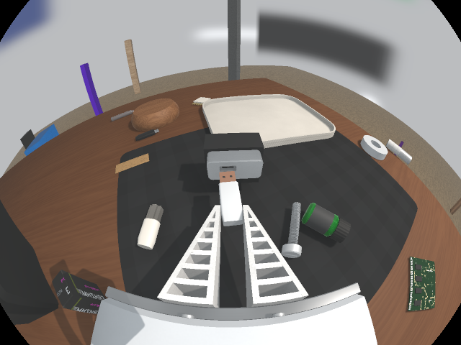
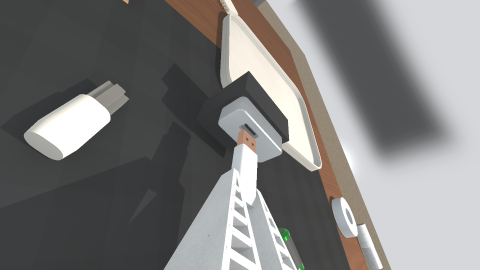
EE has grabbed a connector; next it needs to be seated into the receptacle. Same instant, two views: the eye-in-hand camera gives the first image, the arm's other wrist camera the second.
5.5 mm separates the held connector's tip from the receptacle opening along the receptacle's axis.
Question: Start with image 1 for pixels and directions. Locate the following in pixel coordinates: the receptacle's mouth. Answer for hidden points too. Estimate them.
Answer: (228, 168)
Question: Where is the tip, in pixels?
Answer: (226, 173)
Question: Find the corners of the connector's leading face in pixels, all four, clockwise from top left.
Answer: (219, 172), (234, 170), (234, 174), (219, 175)
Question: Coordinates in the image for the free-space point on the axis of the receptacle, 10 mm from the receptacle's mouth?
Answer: (228, 177)
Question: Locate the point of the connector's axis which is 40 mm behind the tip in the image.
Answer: (232, 218)
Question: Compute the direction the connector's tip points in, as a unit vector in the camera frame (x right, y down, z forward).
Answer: [-0.10, -0.71, 0.70]
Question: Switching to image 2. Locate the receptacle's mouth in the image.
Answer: (249, 131)
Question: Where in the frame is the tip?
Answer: (247, 136)
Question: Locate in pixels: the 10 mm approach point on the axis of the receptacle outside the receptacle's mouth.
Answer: (247, 143)
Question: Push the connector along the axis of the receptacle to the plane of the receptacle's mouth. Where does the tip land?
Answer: (248, 130)
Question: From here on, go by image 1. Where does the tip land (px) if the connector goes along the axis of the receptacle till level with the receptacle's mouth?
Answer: (226, 168)
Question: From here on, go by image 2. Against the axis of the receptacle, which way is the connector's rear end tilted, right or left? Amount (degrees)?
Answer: Right, 2°
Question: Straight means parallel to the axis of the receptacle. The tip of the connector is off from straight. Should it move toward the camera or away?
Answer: away
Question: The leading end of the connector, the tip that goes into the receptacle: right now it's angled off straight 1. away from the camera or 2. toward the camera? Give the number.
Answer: 2
